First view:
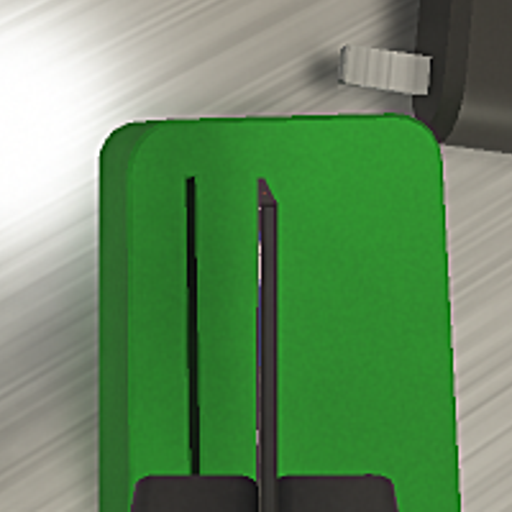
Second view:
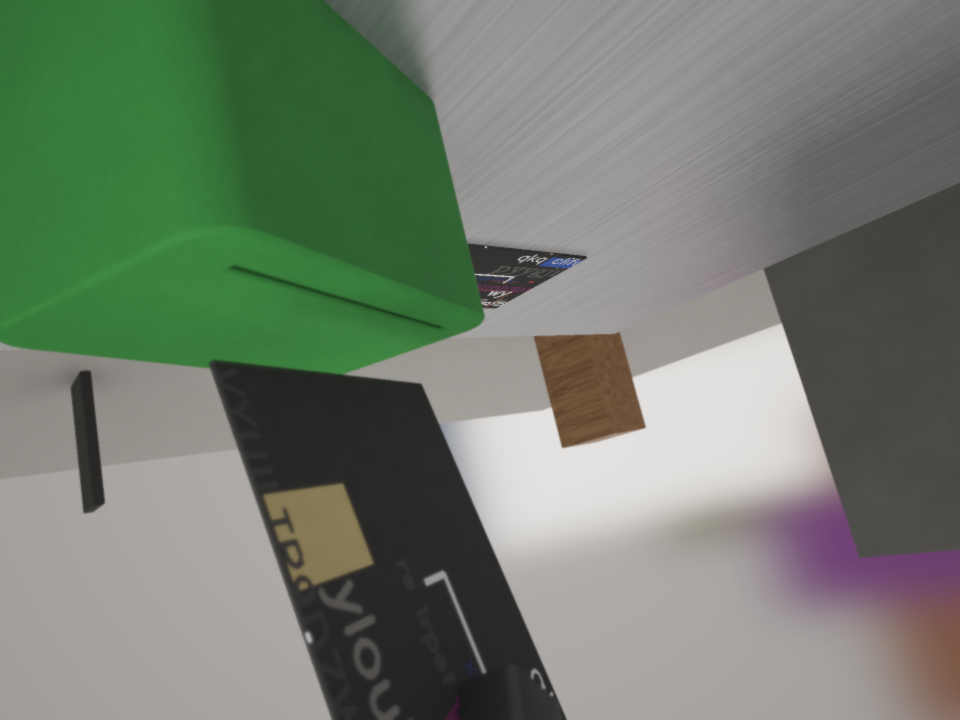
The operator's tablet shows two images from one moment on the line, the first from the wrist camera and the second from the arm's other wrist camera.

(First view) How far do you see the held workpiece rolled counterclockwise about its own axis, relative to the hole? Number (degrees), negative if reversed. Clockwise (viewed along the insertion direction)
-2

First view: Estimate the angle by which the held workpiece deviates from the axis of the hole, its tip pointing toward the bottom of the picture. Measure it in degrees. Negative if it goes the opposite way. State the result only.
1

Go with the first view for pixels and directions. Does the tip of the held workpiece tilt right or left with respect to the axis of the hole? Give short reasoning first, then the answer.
Tip at (260, 408)
30 mm back along its center line: (261, 471)
If it were straight, that would be at (324, 476)
The difference has a component of 61.3 px left
At about 10.12 px/mm, that's 61.3 / 10.12 = 6.1 mm
Its rear end leans asin(6.1 / 30) = 12° that way, so its tip points right
Answer: right
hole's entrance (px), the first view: (194, 397)
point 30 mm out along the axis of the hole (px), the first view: (240, 459)
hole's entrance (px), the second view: (361, 306)
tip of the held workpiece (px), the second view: (339, 374)
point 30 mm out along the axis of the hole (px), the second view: (398, 496)
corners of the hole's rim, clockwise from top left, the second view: (233, 272), (240, 268), (443, 327), (437, 329)
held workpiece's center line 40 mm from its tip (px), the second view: (438, 622)
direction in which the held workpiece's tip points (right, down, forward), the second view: [-0.41, -0.88, 0.25]
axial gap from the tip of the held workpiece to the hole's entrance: 9.3 mm
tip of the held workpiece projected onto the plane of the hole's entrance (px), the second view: (328, 319)
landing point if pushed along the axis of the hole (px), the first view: (244, 392)

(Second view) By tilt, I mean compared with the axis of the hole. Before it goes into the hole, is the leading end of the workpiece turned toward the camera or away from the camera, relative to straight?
away

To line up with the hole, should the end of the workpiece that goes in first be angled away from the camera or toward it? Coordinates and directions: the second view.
toward
